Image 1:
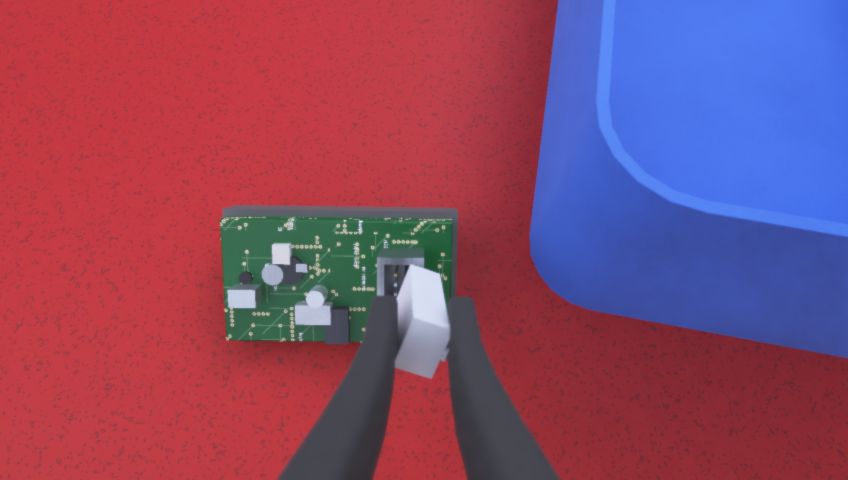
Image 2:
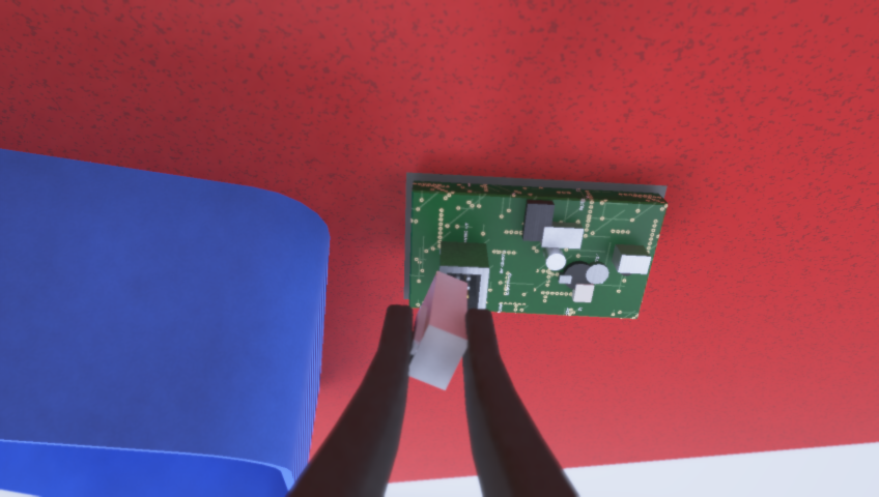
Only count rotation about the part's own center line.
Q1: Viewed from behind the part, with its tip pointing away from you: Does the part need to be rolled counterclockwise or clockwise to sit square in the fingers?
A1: Counterclockwise

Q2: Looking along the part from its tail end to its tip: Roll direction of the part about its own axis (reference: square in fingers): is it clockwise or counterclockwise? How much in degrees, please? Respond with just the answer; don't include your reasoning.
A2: Clockwise, 20°

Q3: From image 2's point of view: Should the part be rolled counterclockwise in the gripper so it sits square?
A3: Yes

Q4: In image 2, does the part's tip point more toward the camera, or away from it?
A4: Away

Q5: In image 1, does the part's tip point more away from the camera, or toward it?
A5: Away

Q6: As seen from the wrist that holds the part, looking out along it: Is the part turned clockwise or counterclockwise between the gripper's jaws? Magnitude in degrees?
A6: Clockwise, 20°
